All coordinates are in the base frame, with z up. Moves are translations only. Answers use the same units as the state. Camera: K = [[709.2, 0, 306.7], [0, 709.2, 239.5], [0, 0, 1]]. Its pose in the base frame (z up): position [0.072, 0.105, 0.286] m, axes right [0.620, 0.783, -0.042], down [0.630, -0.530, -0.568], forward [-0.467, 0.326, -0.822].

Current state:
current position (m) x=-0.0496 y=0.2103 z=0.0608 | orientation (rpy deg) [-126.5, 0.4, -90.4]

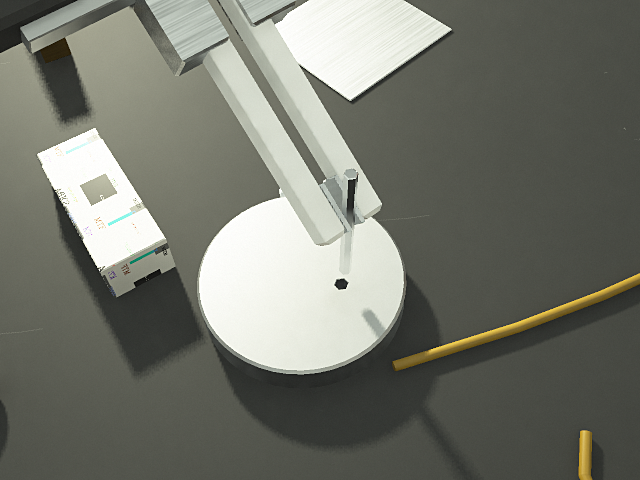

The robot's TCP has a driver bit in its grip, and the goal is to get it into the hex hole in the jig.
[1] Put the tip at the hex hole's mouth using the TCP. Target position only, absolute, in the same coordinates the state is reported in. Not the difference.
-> x=-0.0497 y=0.2083 z=0.0513
